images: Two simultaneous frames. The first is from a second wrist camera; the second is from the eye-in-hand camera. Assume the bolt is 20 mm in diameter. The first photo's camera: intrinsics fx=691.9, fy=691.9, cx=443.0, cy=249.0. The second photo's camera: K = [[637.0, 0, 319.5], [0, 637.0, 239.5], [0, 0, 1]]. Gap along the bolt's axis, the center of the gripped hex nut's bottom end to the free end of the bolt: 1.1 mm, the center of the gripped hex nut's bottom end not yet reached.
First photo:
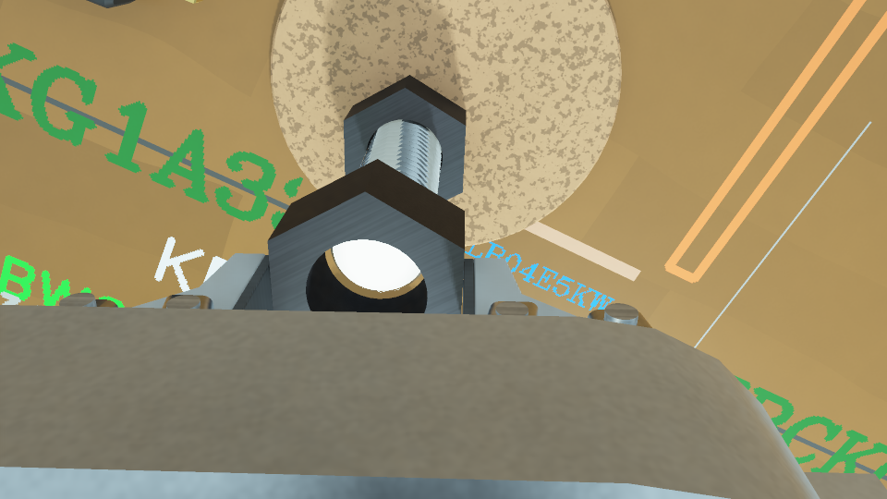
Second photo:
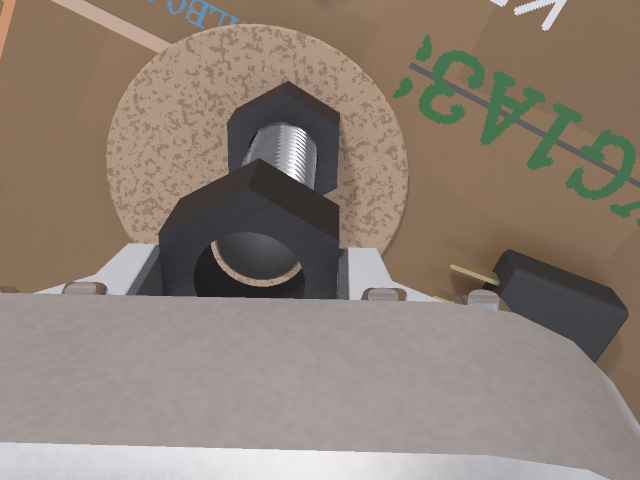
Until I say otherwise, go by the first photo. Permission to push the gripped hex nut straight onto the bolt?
Yes. It's lined up and straight, so slide it straight on.
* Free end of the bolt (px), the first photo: x=379, y=249
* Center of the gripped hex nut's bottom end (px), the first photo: x=378, y=251
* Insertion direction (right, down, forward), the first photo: [0.03, -0.43, 0.90]
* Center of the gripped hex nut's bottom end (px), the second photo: x=260, y=243
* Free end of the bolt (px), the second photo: x=260, y=241
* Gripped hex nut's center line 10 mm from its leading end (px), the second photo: x=254, y=265
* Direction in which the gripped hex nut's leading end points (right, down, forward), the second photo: [0.03, -0.42, 0.91]
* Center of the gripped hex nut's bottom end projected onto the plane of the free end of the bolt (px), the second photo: x=260, y=240
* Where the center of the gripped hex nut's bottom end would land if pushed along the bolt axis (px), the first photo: x=379, y=249
